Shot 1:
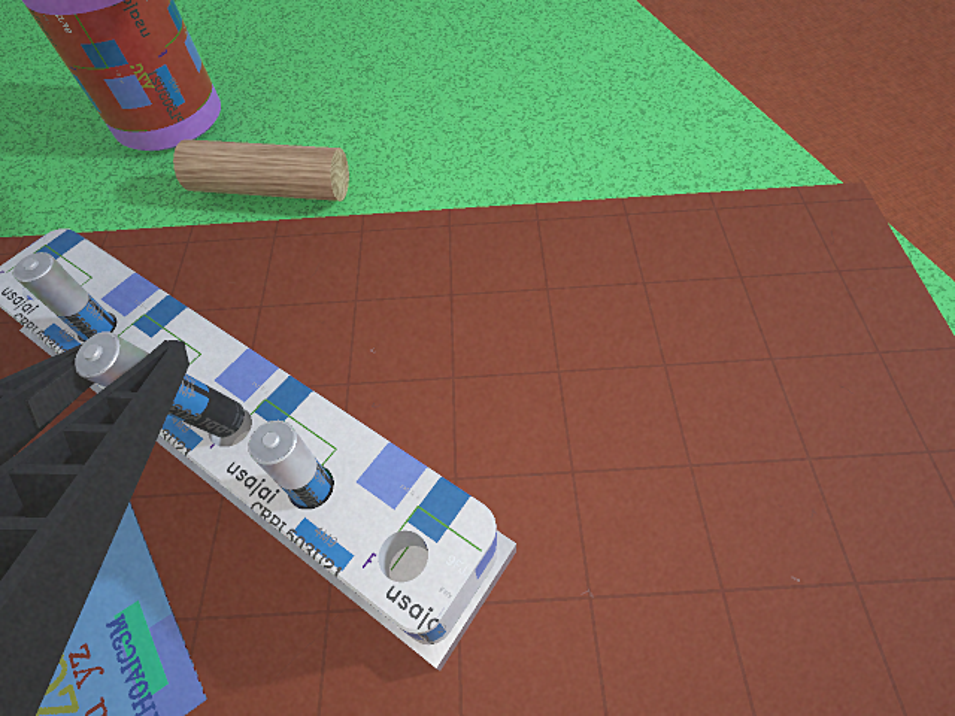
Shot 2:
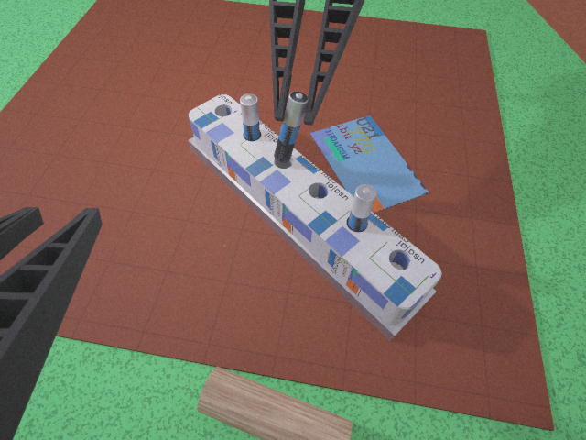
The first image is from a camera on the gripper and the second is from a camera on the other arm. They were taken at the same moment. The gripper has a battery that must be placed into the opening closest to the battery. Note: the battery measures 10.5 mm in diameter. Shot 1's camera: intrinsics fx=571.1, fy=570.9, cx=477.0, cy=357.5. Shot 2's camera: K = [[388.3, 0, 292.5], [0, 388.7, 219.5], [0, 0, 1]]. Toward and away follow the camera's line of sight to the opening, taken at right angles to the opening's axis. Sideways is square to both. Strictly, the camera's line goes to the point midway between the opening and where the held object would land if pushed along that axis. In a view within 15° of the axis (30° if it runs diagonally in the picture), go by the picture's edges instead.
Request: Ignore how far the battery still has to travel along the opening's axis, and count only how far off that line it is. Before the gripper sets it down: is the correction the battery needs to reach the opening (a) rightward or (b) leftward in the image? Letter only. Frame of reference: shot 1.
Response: b
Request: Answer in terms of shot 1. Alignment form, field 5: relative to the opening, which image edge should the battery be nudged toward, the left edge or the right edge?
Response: Left edge
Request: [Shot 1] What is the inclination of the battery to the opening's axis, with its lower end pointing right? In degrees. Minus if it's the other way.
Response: +13
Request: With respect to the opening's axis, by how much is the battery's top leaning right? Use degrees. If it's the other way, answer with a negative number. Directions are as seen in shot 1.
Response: -13
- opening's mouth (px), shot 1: [230, 426]
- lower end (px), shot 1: [227, 419]
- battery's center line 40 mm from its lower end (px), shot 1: [111, 361]
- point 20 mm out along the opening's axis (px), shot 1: [197, 392]
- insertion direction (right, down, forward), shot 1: [0.04, 0.53, 0.85]
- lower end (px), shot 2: [282, 157]
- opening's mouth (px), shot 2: [283, 161]
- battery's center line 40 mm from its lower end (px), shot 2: [297, 103]
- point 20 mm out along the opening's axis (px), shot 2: [283, 138]
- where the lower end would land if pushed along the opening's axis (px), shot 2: [282, 161]
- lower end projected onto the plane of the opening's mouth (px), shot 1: [233, 425]
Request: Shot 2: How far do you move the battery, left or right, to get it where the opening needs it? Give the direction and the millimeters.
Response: 1.0 mm right
